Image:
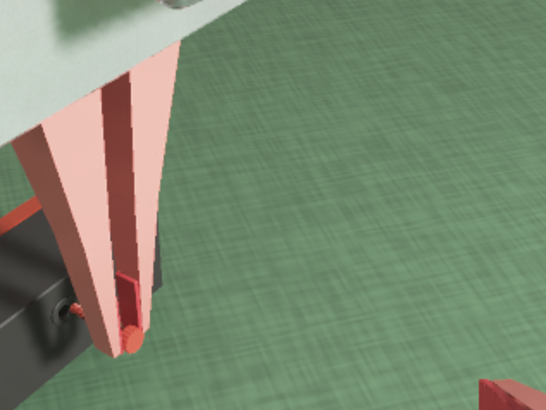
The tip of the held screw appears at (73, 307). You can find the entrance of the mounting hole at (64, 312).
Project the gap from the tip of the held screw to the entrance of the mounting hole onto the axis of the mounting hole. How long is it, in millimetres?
5 mm
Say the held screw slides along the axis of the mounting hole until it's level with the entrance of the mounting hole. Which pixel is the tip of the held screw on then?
(63, 302)
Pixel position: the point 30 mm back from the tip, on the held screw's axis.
(133, 340)
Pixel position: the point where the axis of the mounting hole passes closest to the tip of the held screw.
(74, 317)
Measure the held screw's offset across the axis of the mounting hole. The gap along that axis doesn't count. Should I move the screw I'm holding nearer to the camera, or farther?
I should move it farther.
